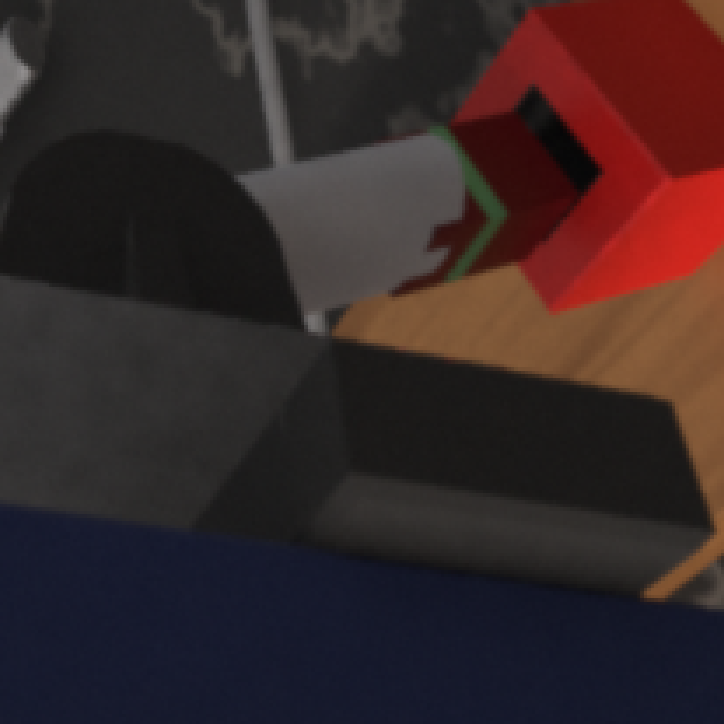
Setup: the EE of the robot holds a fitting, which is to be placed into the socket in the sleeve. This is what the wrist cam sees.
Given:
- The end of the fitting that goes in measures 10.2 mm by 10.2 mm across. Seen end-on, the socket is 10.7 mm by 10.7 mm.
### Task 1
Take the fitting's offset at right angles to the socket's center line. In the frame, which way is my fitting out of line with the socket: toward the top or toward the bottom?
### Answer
bottom
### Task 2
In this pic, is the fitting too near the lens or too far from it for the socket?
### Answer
Too near
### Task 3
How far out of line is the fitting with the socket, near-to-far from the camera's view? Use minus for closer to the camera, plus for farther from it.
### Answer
-1 mm
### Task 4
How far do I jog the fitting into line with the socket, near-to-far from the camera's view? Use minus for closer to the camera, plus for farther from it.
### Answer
+1 mm
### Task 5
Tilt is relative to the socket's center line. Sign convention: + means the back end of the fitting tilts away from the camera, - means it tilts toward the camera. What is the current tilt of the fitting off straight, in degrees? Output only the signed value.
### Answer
+3
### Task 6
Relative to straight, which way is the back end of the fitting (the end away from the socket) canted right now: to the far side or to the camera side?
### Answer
Far side
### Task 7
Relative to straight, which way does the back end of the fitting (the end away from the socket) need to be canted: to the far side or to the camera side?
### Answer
Camera side
